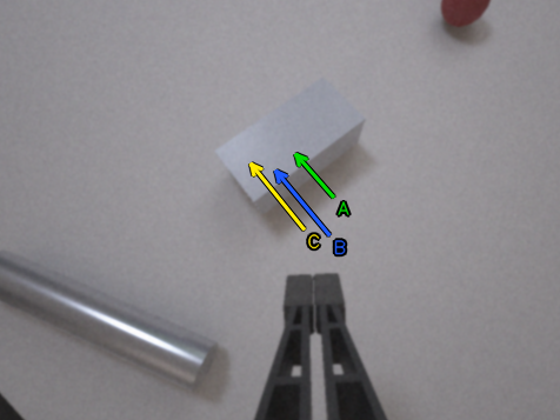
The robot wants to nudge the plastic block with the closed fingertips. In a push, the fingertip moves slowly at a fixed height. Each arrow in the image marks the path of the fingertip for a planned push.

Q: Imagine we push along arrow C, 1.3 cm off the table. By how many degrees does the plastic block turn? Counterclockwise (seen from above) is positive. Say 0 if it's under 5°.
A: -35
